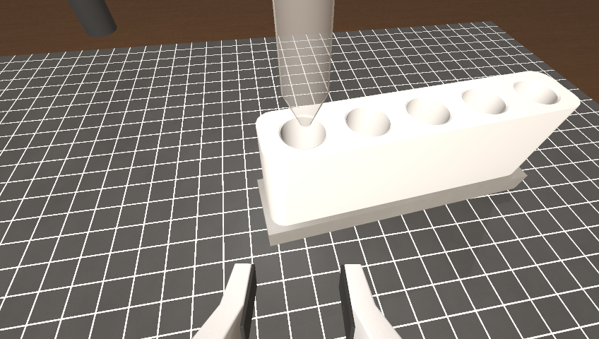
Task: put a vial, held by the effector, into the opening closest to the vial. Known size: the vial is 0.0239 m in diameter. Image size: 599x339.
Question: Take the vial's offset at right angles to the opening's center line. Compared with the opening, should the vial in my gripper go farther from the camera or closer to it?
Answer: It should go closer to the camera.

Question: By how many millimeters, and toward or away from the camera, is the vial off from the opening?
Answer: 3.5 mm away from the camera.

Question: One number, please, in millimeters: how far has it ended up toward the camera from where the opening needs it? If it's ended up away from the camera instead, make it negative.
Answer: -3.5 mm

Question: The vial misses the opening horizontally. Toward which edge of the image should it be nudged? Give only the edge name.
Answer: left

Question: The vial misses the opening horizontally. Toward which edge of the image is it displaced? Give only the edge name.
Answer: right

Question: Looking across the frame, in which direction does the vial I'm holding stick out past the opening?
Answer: To the right.

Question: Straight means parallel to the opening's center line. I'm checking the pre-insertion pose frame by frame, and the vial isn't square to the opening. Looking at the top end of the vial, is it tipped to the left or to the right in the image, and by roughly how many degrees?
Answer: To the left, about 2°

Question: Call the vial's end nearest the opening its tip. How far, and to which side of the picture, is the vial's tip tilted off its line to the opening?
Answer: 2° to the right

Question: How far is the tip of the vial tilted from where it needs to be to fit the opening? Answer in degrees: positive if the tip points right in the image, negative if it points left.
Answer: +2°
